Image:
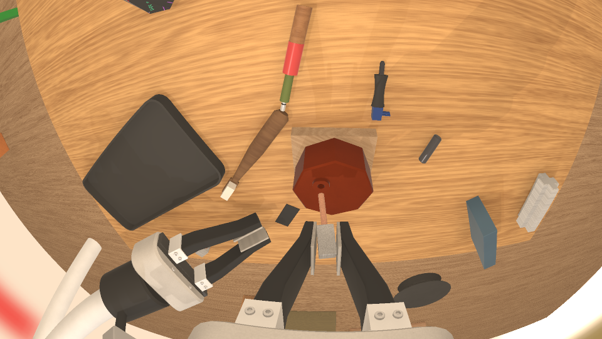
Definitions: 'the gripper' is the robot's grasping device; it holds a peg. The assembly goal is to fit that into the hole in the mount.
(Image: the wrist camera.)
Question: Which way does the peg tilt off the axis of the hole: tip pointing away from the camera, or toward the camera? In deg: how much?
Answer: toward, 14.1°
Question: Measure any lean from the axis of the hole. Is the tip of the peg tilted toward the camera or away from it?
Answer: toward
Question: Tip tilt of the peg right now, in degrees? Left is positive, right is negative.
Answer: +7.4°
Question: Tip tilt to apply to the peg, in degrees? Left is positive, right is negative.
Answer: -7.4°
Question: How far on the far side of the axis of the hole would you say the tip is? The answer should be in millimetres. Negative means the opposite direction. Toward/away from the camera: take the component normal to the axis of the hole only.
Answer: -3.8
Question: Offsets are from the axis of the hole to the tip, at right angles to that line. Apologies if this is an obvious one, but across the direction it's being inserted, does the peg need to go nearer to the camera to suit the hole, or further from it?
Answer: further
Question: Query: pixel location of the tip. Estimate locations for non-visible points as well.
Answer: (321, 193)
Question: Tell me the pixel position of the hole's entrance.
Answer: (321, 186)
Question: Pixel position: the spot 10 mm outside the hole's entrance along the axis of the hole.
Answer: (320, 195)
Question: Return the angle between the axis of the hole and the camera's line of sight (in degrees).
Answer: 48.1°
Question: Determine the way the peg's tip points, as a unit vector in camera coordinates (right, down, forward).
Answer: [-0.06, -0.85, 0.53]
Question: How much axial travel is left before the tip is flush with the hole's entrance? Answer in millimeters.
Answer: 11.7 mm
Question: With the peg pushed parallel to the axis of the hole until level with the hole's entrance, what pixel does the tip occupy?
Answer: (321, 183)
